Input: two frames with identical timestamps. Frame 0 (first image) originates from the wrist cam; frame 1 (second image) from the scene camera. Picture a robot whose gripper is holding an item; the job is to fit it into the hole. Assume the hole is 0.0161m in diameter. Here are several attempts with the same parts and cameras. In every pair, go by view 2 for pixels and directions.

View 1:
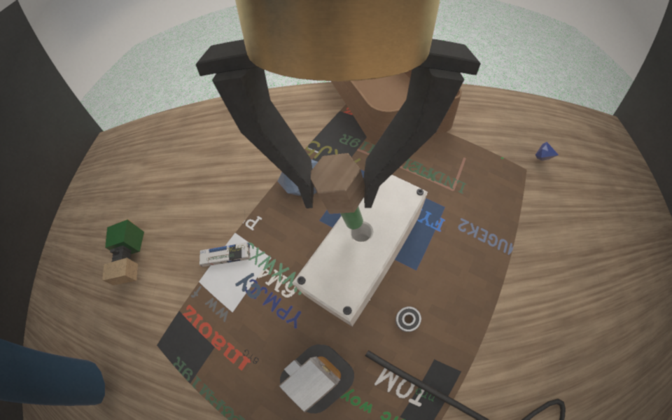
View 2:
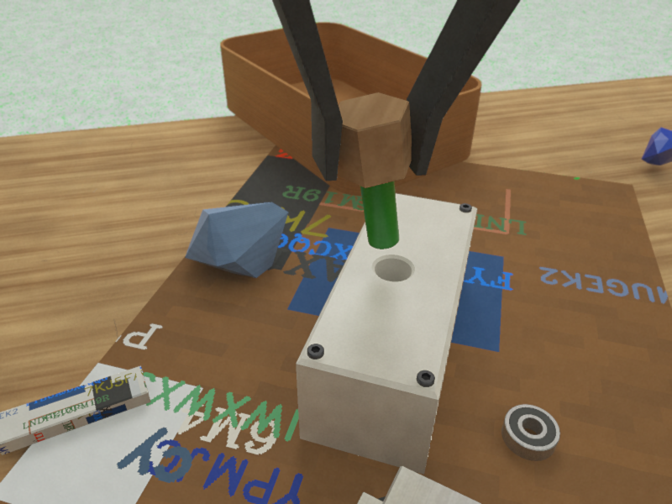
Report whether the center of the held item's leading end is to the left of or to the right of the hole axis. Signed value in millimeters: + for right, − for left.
-5.0
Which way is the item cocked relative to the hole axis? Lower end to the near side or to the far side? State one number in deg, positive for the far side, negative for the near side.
3
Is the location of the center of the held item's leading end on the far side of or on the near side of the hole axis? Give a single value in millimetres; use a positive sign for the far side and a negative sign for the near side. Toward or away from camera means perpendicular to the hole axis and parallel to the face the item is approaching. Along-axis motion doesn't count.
-0.6
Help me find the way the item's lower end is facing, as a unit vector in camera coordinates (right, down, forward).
[0.14, 0.77, 0.62]

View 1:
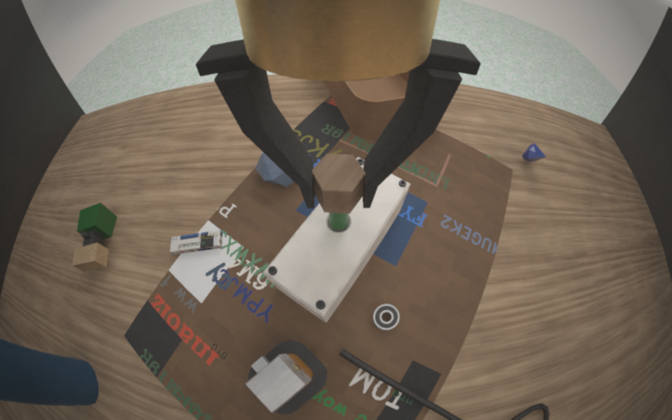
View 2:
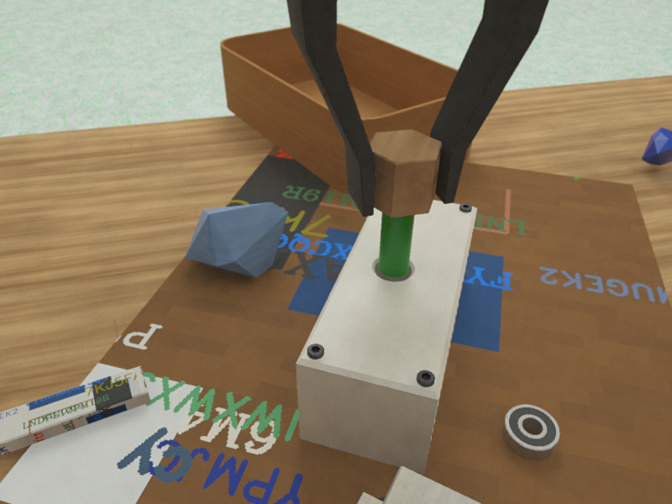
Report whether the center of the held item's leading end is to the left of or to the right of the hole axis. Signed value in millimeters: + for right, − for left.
0.0
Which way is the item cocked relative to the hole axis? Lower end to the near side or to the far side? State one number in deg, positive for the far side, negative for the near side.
0
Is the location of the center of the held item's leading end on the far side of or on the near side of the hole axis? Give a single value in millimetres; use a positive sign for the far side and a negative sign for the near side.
0.0
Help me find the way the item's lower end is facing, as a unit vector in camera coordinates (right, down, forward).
[-0.01, 0.80, 0.60]

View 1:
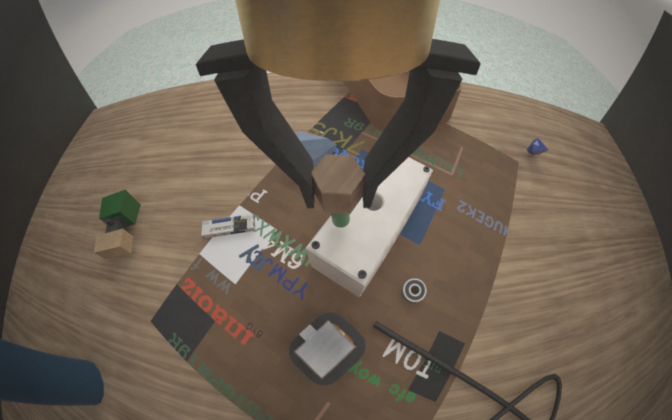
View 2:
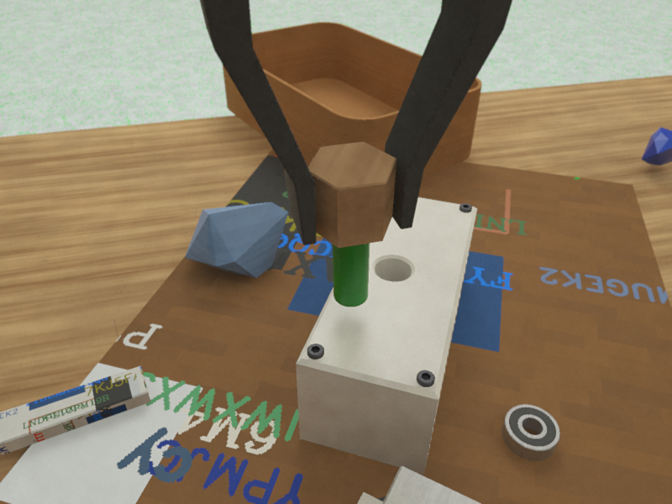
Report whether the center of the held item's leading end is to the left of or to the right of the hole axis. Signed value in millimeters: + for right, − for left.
-16.3
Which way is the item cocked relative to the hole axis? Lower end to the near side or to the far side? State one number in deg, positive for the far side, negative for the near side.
3
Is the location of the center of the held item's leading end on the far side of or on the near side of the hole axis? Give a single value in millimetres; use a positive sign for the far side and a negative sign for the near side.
-29.1
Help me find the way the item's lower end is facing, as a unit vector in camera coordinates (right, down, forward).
[0.01, 0.77, 0.64]

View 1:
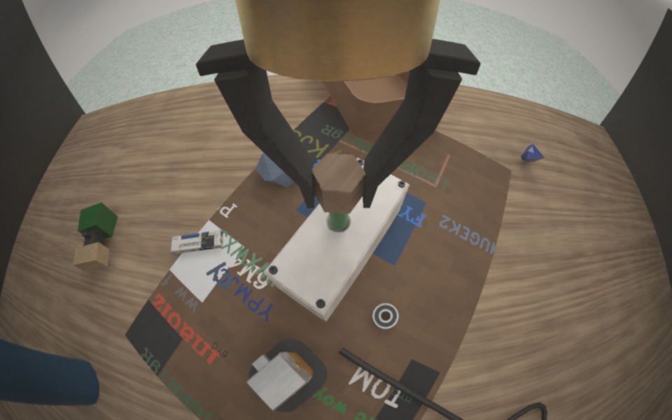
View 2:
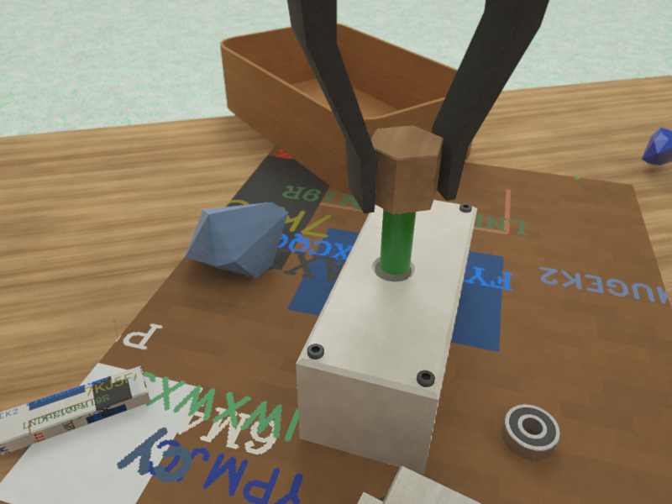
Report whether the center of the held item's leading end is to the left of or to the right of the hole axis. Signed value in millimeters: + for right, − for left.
0.5
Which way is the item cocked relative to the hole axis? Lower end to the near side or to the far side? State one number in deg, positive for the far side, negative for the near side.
0
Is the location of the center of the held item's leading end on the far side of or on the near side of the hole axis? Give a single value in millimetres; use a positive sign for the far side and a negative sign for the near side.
-0.9
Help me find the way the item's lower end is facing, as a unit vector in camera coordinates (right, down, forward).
[-0.01, 0.80, 0.60]
